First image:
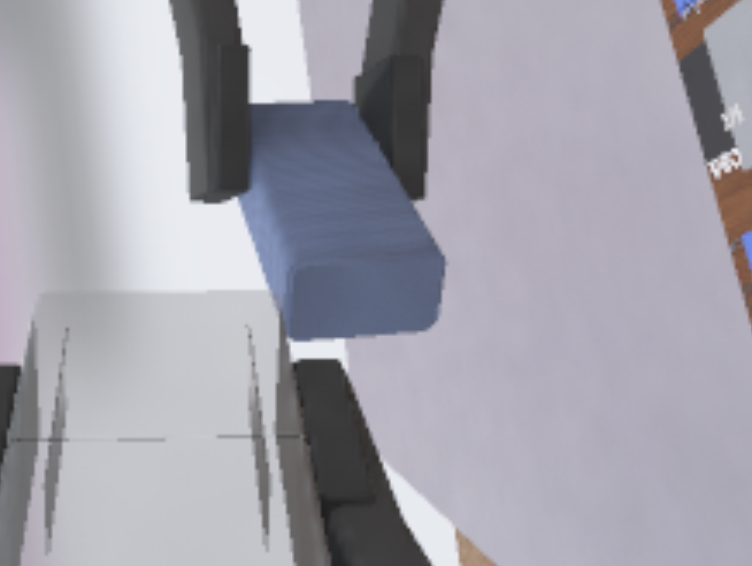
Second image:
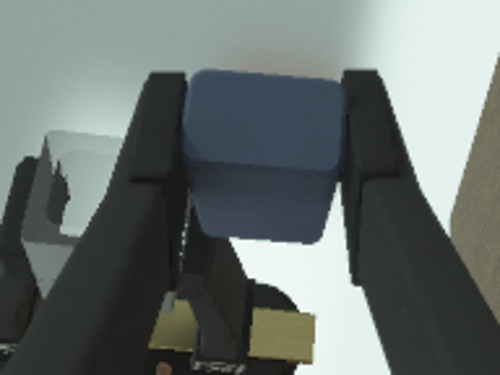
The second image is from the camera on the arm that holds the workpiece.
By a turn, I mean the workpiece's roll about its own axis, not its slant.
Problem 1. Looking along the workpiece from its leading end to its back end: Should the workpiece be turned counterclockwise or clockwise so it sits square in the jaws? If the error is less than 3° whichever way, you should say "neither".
clockwise
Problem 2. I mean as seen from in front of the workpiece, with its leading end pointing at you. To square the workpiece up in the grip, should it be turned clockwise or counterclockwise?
clockwise
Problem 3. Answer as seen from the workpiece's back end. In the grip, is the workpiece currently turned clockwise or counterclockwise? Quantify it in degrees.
clockwise, 6°
